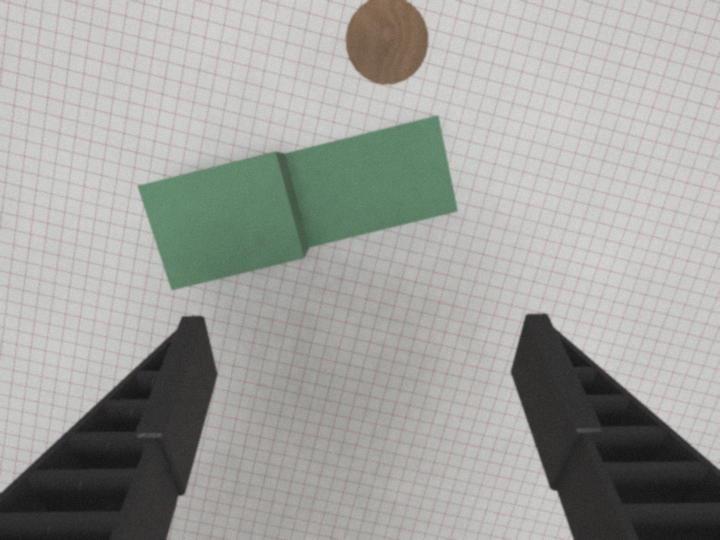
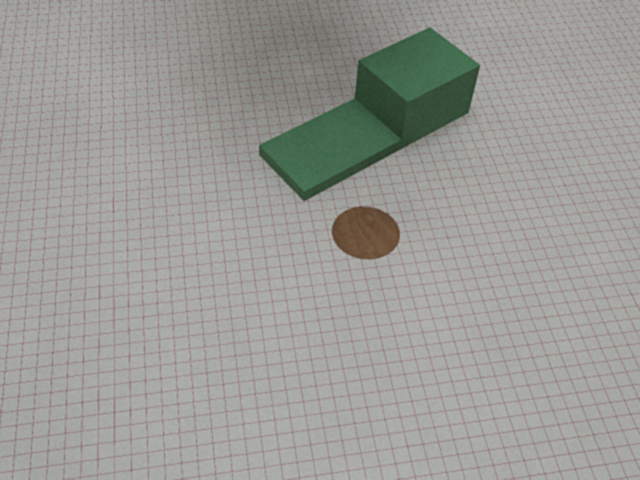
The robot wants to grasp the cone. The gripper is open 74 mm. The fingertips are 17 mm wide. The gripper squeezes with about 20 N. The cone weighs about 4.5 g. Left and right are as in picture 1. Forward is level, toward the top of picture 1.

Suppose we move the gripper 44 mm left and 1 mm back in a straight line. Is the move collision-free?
Yes.
